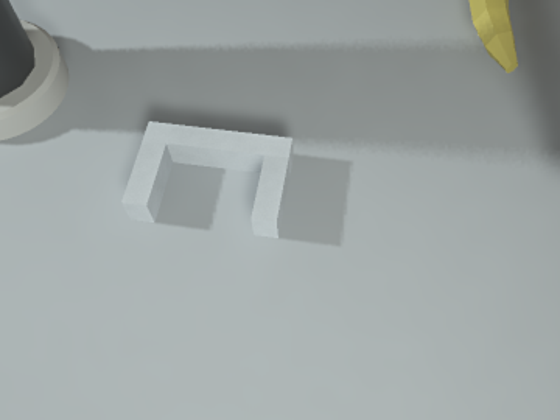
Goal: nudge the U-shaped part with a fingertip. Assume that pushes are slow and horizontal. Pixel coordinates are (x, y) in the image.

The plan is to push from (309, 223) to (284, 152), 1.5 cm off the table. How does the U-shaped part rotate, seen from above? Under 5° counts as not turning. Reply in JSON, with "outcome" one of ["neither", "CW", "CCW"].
{"outcome": "CCW"}
